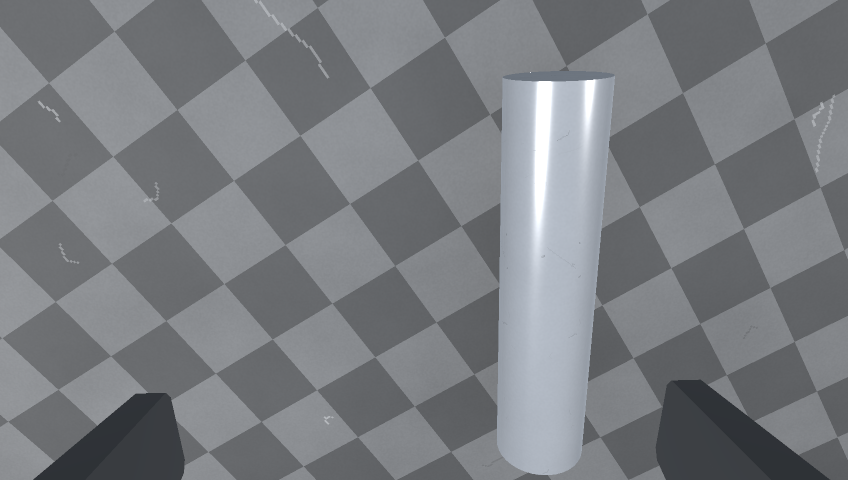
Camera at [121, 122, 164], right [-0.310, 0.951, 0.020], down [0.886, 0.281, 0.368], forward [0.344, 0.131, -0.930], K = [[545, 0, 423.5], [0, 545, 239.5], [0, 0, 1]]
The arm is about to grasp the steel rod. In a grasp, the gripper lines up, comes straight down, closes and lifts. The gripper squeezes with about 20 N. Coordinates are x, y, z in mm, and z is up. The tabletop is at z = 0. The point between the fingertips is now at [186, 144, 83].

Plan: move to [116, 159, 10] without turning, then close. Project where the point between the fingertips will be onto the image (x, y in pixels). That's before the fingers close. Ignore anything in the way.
[549, 50]

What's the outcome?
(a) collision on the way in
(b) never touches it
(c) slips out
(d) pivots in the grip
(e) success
d
